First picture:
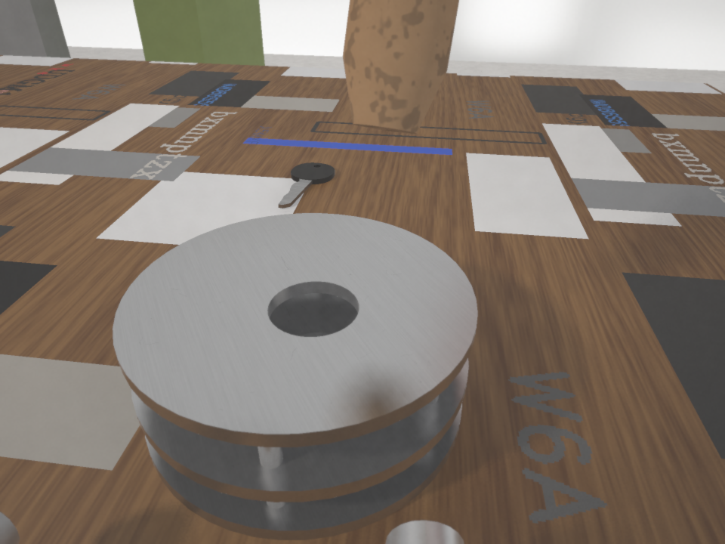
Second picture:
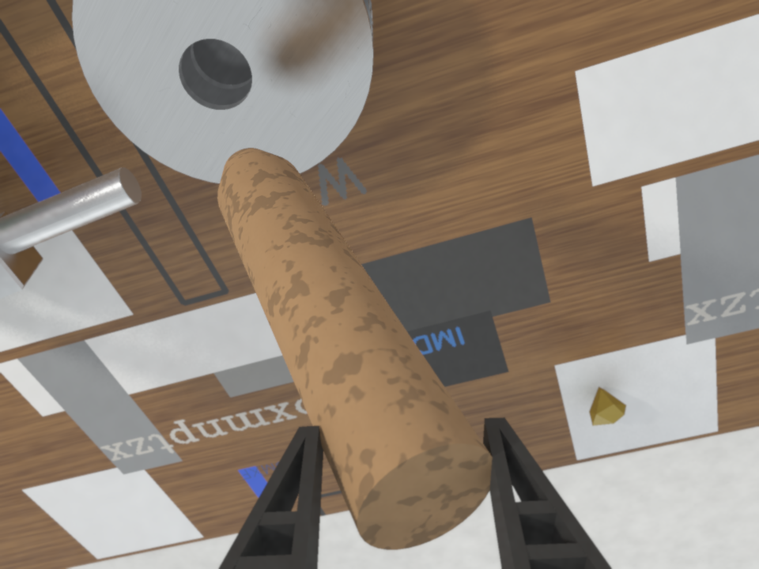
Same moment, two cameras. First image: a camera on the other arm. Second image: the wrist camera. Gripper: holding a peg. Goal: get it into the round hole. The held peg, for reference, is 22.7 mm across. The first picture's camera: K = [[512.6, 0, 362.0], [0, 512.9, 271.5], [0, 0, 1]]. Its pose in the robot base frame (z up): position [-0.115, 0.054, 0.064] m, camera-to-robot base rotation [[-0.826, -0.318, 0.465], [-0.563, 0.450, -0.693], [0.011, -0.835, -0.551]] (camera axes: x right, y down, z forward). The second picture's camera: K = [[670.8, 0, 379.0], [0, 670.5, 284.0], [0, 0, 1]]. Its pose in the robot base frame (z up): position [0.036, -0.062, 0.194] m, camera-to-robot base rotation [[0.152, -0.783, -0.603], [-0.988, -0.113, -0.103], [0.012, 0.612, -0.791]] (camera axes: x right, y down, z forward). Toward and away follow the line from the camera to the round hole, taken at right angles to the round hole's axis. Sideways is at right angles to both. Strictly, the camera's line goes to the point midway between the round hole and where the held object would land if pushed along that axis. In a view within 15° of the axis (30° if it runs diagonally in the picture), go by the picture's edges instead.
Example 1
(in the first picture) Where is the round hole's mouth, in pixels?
(313, 307)
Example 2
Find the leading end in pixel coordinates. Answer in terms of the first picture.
(384, 128)
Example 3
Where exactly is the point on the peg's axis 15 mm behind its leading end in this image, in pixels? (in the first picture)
(395, 57)
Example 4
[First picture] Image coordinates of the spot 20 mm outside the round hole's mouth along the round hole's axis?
(310, 238)
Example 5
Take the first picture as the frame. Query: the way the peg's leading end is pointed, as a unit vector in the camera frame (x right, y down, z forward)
[-0.14, 0.96, 0.23]
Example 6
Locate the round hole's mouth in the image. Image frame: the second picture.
(215, 75)
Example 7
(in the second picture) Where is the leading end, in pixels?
(249, 172)
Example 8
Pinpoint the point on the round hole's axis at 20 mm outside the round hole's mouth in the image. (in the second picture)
(203, 100)
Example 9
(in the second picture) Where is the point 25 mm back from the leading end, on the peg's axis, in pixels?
(272, 214)
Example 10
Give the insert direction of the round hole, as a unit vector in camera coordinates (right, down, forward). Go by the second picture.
[-0.01, -0.61, 0.79]
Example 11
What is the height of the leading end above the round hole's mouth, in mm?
42.9
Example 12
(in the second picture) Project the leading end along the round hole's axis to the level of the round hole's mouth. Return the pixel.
(267, 109)
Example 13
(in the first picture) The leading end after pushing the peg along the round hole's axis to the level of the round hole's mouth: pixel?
(379, 287)
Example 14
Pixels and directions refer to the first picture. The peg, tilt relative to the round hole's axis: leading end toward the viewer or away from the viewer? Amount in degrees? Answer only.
19.8° toward
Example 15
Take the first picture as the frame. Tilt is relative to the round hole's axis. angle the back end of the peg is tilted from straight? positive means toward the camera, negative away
-19.8°
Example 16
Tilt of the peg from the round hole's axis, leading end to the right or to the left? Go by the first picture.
left
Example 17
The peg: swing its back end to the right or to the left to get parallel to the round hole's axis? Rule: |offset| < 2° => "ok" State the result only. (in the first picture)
left
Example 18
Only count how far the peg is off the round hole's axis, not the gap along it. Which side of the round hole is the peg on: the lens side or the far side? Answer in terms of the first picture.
the far side
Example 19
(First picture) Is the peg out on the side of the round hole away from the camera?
Yes
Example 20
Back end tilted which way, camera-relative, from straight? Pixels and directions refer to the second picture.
Toward the camera.
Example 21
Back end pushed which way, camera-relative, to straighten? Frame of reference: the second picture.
Away from the camera.
